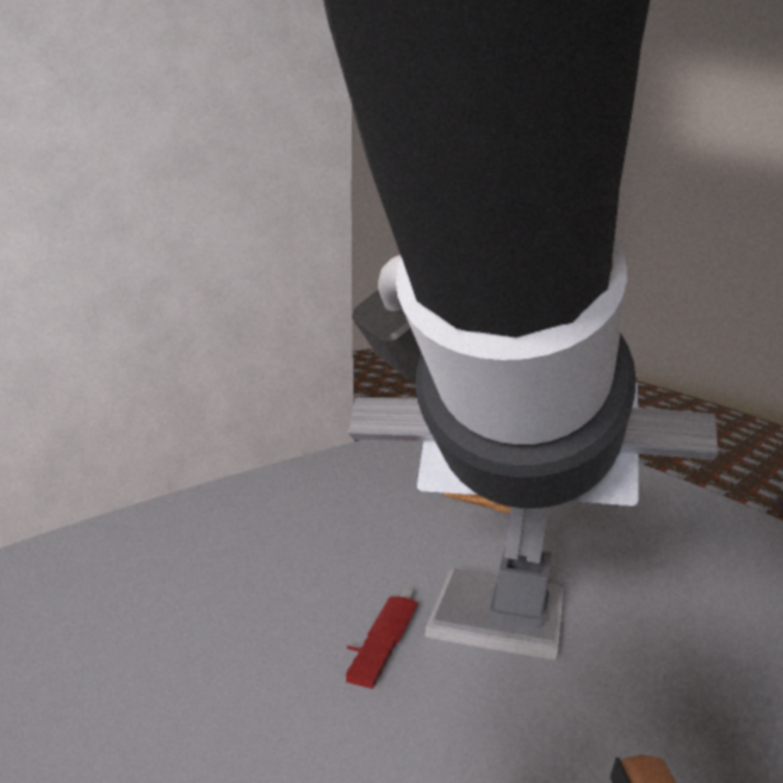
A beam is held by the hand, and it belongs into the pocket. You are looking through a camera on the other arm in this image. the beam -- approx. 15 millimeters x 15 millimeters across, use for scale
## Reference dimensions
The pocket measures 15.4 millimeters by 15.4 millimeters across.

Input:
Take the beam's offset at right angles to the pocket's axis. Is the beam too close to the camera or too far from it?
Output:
Too close

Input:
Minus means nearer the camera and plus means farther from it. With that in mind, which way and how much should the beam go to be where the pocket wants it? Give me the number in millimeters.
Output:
+3.9 mm
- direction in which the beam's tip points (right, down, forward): [-0.03, 0.90, 0.44]
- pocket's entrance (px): (526, 560)

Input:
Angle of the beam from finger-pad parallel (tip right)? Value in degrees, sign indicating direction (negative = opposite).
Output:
-5
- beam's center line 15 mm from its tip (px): (528, 520)
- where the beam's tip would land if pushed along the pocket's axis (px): (521, 564)
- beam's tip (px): (523, 551)
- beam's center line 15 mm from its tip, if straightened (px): (527, 520)
